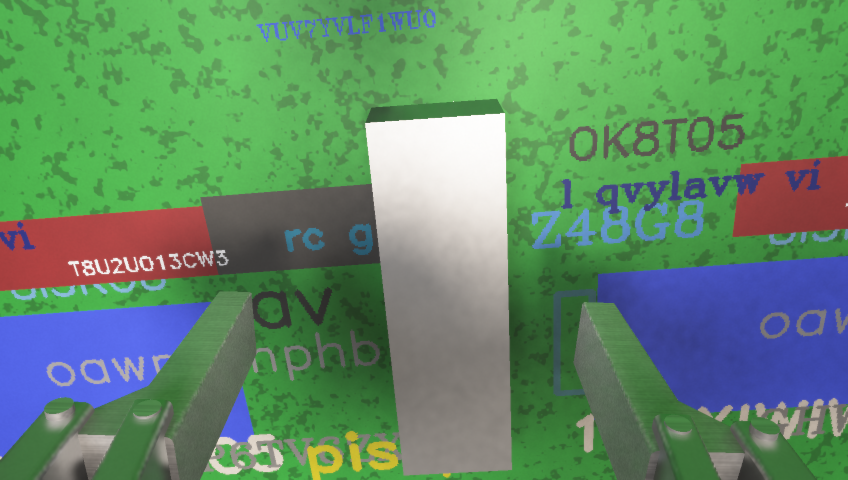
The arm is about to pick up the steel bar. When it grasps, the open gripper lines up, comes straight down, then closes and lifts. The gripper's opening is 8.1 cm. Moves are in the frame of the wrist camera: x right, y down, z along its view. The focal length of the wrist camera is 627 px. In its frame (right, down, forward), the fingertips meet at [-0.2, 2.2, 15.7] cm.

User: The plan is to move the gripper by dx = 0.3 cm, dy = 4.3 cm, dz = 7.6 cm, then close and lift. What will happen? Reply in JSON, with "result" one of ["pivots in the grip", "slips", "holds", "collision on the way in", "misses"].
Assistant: {"result": "pivots in the grip"}

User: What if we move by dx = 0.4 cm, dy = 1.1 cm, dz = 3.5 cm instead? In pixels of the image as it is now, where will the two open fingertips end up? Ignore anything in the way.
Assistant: [297, 343] and [561, 351]

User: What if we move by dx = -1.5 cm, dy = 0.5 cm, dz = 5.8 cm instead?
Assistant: [254, 315] and [491, 322]
